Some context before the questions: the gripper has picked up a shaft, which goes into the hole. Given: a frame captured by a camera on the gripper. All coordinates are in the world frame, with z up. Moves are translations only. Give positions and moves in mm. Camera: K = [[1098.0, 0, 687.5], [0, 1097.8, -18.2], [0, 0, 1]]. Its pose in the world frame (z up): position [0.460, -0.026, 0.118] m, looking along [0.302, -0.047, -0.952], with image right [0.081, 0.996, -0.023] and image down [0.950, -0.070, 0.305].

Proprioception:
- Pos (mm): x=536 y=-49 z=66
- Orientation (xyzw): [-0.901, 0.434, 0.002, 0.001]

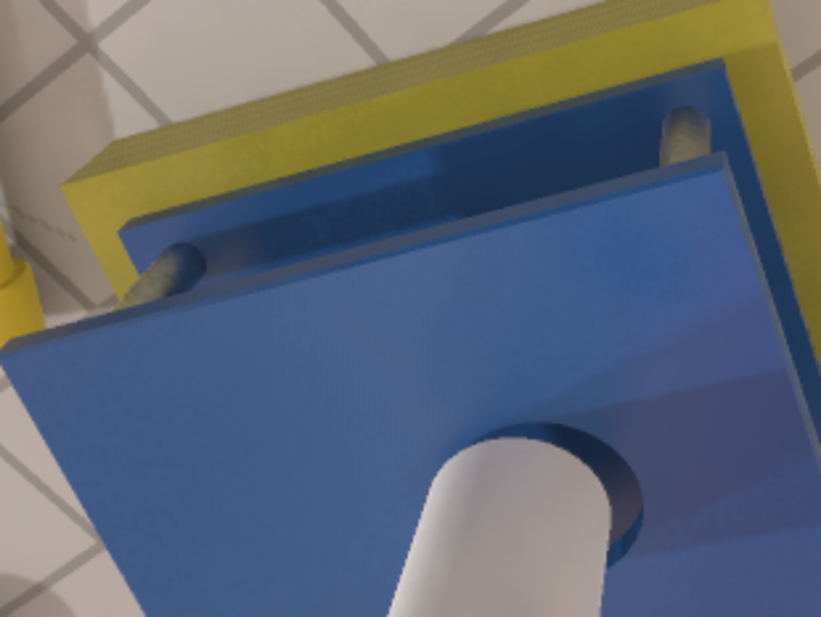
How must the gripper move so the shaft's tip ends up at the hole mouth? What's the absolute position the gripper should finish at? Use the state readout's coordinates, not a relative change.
x=536 y=-47 z=65
